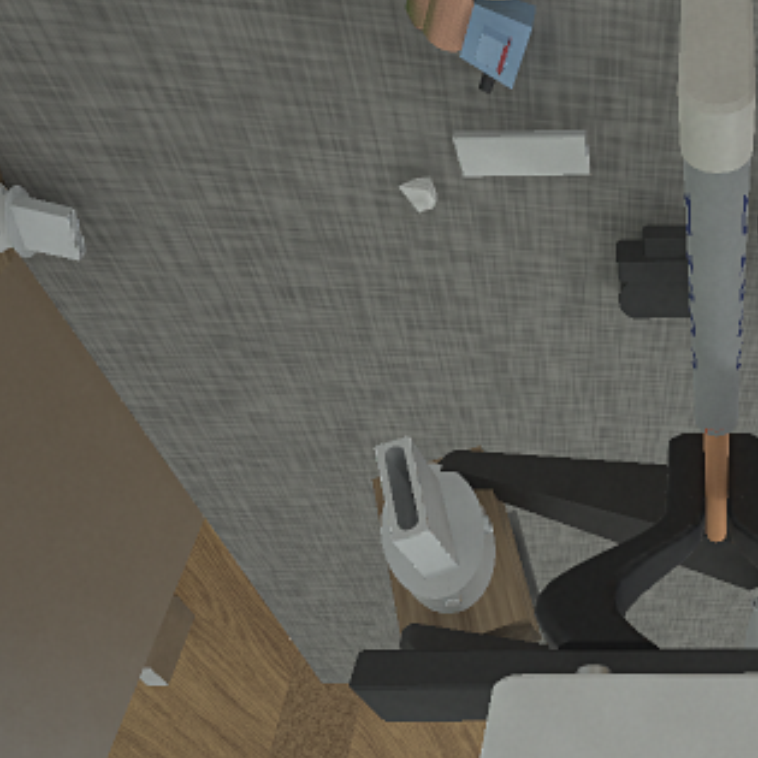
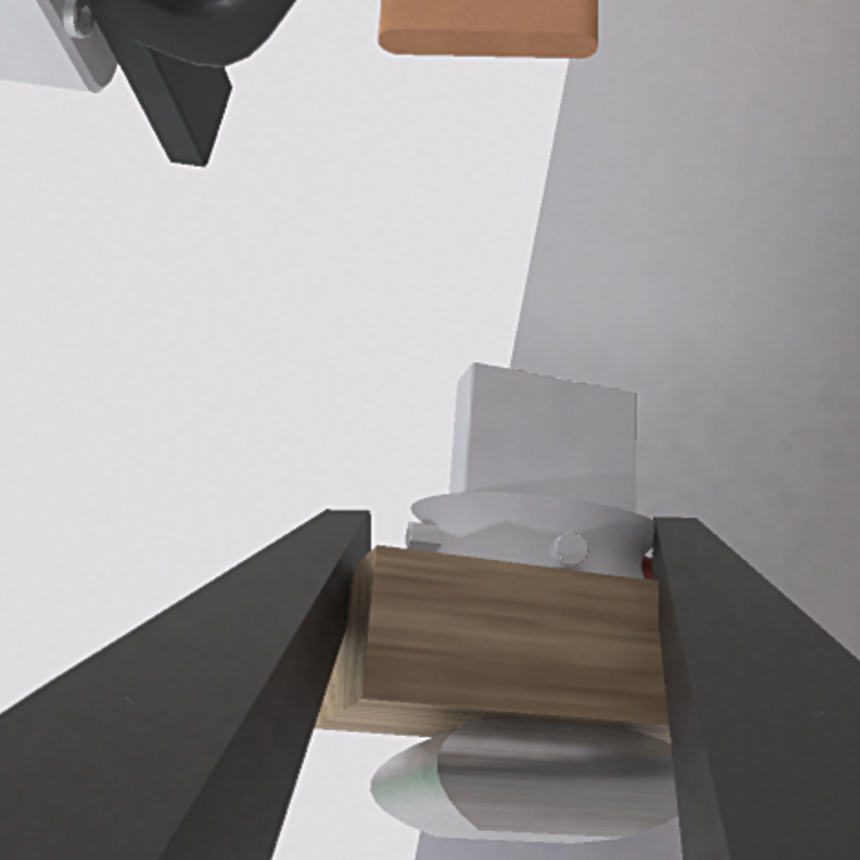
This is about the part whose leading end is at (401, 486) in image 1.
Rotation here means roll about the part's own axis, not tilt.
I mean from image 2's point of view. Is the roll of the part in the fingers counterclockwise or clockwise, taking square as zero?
clockwise

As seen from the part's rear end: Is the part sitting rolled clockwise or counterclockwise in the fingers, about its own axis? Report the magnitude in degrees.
21° clockwise

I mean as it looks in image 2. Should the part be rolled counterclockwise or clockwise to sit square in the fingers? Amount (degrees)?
21° counterclockwise

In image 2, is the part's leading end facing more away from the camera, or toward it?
away

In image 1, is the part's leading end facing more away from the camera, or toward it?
toward

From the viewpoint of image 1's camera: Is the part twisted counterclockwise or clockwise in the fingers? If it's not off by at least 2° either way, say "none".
counterclockwise
